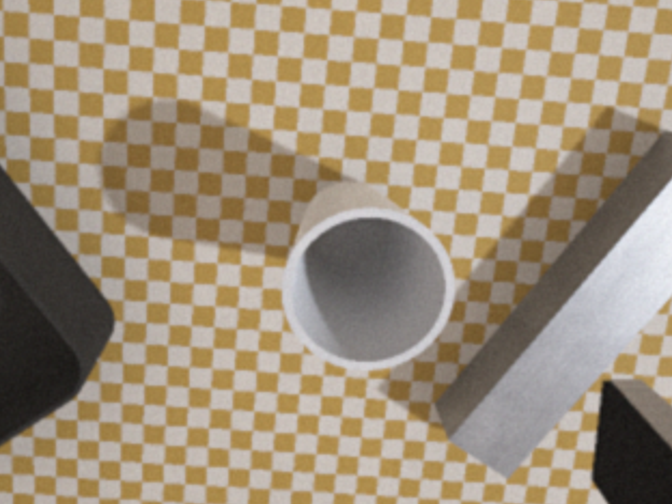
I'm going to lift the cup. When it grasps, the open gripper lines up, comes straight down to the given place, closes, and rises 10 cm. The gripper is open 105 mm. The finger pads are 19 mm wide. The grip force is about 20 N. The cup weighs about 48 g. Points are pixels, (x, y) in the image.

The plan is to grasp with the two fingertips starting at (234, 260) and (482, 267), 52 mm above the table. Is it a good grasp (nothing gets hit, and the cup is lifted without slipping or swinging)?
Yes.
